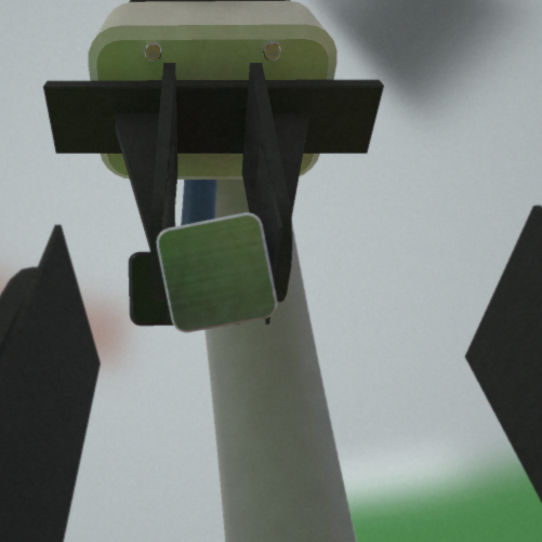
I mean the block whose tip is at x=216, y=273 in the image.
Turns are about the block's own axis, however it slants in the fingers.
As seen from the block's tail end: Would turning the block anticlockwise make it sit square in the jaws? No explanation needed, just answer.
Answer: yes
